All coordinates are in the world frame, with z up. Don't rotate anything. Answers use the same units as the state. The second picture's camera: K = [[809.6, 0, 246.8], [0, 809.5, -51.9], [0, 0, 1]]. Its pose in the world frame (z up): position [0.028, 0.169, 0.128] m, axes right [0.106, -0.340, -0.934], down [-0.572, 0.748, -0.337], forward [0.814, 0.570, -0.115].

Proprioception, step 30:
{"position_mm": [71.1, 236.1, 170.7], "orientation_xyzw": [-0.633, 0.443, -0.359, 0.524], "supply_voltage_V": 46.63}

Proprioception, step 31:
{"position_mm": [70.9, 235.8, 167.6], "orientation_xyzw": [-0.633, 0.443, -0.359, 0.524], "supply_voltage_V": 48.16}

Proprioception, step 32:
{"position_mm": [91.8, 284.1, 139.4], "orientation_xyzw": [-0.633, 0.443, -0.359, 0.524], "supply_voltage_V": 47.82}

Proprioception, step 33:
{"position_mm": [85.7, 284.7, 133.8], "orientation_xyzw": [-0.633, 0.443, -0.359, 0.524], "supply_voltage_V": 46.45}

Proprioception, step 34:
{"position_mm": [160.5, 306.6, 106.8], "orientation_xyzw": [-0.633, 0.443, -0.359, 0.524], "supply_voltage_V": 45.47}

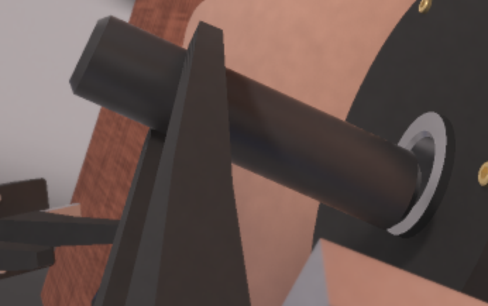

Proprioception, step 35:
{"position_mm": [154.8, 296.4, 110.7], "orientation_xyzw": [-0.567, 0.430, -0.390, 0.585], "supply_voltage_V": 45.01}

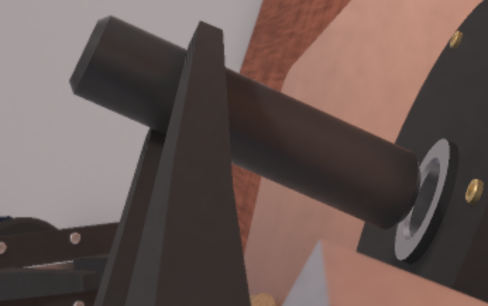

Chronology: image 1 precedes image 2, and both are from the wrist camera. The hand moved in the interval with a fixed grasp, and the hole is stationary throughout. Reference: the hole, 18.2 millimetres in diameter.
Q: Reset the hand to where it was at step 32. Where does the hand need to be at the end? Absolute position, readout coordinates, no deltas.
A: [91.8, 284.1, 139.4]
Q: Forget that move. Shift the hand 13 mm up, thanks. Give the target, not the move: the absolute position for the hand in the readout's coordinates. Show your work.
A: Now at [154.8, 296.4, 110.7]
Move by [0.0, 0.0, 13.0]
x: 154.8 + 0.0 = 154.8
y: 296.4 + 0.0 = 296.4
z: 110.7 + 13.0 = 123.7
=> [154.8, 296.4, 123.7]
